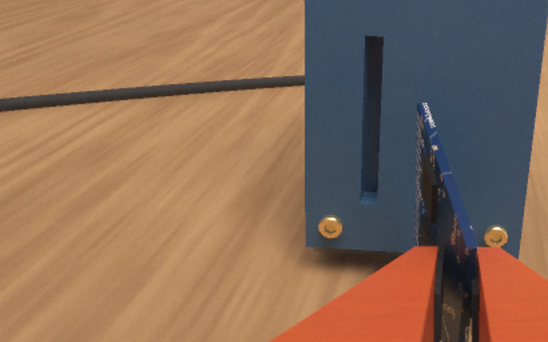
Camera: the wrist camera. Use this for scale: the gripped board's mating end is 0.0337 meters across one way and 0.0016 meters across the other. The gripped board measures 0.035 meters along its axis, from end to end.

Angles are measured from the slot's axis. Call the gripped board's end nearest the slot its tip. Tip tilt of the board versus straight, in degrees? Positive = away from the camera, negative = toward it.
-14°

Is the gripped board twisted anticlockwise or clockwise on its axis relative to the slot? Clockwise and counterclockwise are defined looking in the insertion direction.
anticlockwise

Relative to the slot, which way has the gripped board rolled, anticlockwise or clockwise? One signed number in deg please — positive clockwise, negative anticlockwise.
-3

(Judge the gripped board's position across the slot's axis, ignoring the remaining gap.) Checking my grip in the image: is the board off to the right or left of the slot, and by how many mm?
Right, 11 mm

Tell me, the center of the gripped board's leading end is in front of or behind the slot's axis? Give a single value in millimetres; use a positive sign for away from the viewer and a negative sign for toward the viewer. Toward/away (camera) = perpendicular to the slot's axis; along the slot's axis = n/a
5

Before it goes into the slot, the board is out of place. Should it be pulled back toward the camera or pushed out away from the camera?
Pulled back

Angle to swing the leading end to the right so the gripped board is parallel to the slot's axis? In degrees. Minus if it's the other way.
17

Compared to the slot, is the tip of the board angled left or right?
Left.

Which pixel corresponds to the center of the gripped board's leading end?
(419, 175)

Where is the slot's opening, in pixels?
(371, 124)

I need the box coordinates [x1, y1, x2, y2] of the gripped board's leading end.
[414, 101, 426, 237]

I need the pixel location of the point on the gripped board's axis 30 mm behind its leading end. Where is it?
(457, 299)

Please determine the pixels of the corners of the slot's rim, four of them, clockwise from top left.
(364, 35), (383, 36), (377, 204), (360, 203)

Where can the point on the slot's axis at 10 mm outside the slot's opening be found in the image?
(365, 141)

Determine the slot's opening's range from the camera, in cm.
13.2 cm

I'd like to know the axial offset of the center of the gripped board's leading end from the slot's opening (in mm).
9 mm

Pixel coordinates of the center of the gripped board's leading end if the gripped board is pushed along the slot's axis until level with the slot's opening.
(421, 156)

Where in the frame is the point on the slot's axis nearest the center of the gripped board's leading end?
(365, 140)

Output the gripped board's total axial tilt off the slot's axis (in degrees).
22°
